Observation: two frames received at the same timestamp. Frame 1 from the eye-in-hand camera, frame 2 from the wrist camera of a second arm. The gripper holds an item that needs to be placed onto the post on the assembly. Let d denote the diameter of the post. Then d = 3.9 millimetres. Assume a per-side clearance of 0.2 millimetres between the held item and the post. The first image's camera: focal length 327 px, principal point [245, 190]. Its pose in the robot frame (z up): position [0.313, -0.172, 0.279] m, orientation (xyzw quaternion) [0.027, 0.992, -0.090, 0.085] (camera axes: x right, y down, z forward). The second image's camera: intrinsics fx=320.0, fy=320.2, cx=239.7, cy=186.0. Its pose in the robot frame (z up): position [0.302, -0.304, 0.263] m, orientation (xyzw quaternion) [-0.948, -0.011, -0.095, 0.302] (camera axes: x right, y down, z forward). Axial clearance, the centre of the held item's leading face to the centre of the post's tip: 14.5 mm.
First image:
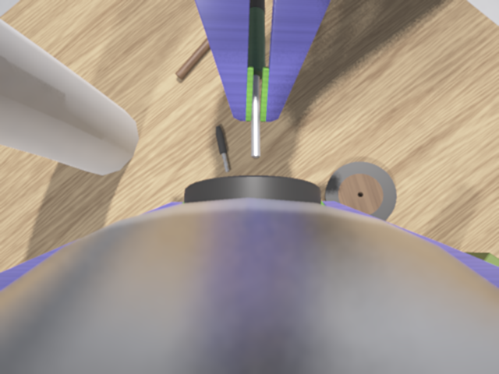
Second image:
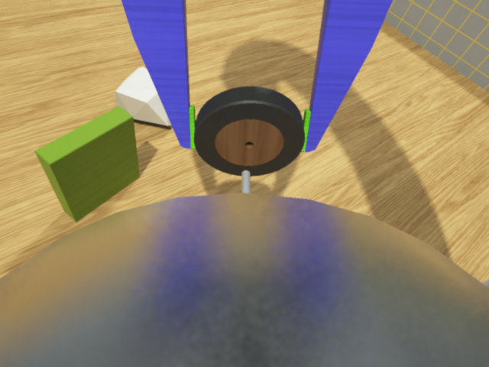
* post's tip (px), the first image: [255, 158]
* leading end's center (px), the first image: [252, 190]
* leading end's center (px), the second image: [249, 144]
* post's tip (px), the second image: [245, 171]
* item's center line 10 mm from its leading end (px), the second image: [248, 130]
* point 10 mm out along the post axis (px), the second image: [245, 155]
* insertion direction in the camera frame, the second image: [0.00, 0.83, -0.56]
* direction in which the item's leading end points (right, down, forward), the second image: [0.00, 0.83, -0.56]
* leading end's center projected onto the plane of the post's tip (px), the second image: [249, 168]
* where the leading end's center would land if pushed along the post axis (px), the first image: [251, 156]
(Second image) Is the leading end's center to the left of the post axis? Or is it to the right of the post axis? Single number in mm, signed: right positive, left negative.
1.8
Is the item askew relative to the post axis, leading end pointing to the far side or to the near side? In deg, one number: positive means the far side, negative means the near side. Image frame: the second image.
0
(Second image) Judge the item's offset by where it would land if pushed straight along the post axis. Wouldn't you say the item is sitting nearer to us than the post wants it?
Yes
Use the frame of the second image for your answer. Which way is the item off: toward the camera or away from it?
Toward the camera, 2.5 mm.
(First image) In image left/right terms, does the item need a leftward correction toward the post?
No
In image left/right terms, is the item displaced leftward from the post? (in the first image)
Yes
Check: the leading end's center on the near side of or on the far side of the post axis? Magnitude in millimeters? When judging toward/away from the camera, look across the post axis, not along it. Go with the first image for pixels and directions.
near side, 2.6 mm
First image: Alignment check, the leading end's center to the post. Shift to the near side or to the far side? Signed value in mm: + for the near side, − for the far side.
-2.6
